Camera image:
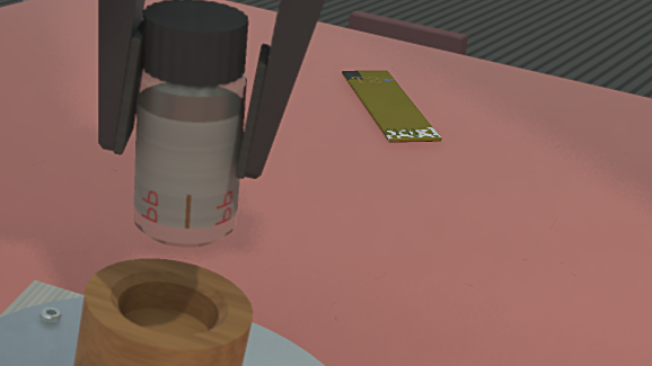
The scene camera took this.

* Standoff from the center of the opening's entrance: 22.8 mm
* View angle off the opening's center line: 59°

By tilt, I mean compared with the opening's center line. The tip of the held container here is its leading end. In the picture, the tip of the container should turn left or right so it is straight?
left

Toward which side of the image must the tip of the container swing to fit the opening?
Left
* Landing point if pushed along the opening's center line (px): (169, 309)
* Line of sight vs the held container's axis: 62°

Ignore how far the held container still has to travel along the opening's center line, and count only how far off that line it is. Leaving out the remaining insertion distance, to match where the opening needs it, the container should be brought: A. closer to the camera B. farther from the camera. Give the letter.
B

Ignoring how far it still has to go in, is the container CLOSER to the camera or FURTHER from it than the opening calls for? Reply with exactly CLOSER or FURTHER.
CLOSER
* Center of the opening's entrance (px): (170, 301)
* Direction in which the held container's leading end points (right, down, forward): [-0.11, 0.89, 0.45]

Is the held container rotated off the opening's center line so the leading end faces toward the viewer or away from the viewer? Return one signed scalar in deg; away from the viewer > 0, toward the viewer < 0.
0
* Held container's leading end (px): (184, 226)
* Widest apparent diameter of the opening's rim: 102 px
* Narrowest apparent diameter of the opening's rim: 53 px
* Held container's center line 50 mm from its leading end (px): (195, 20)
